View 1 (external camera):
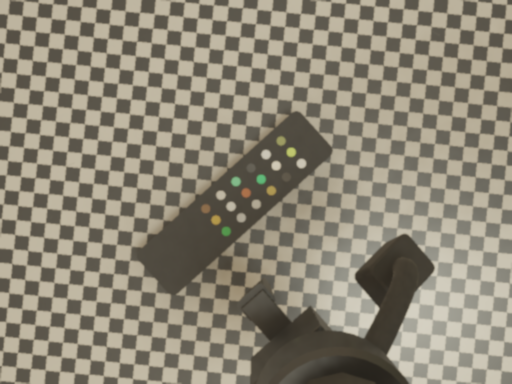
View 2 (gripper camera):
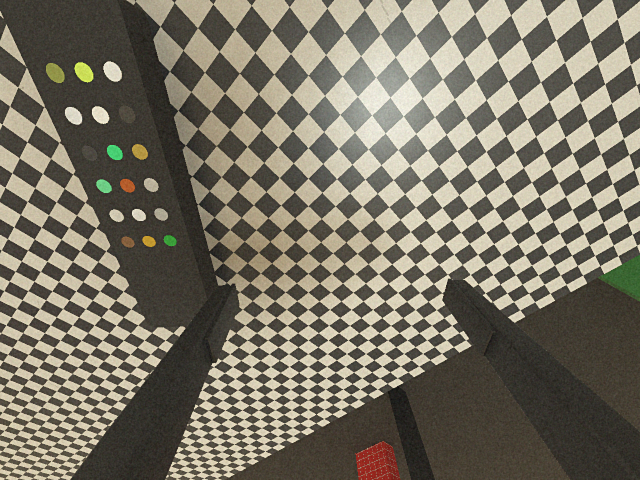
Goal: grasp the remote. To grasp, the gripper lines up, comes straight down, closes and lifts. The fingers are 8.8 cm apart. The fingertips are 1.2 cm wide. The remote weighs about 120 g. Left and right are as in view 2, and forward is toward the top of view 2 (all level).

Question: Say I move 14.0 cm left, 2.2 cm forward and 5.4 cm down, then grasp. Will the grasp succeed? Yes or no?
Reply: No
